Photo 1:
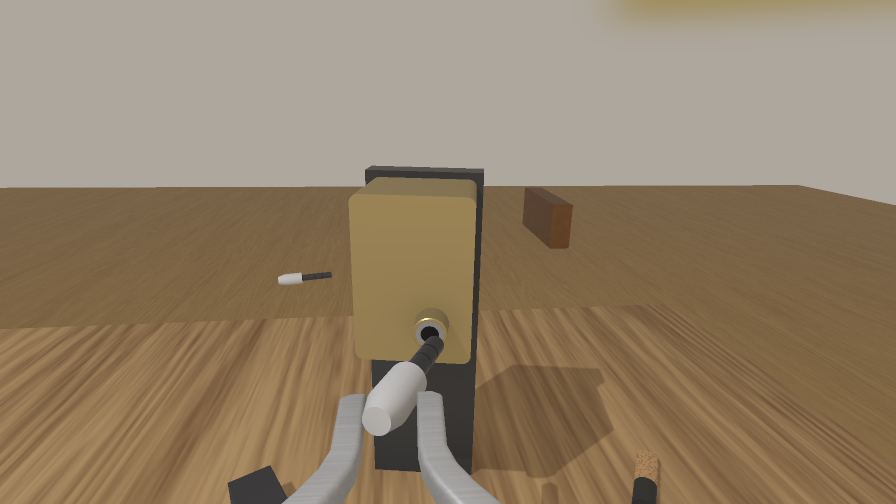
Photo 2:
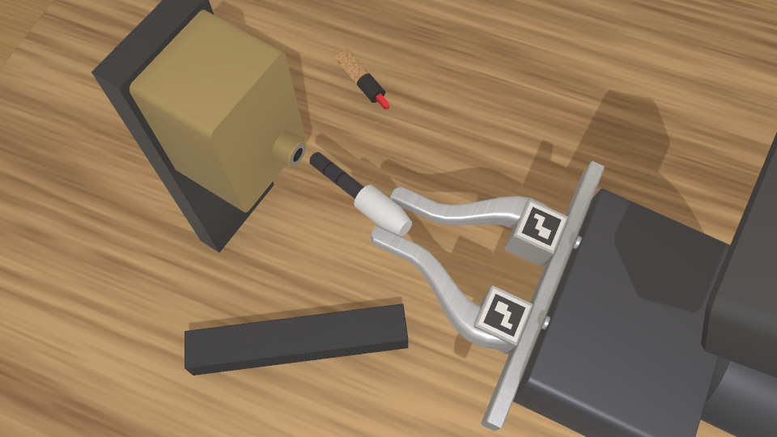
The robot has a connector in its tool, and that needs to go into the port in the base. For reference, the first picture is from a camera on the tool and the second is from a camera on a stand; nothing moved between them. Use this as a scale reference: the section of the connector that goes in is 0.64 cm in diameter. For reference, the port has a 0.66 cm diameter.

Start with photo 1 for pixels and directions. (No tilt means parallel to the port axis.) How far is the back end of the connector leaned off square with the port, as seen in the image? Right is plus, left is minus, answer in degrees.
-11.5°
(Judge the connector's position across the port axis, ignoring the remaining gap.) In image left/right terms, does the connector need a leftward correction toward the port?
Yes
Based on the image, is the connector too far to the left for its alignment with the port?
No
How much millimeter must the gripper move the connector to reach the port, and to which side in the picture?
2.7 mm to the left
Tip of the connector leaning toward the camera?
No
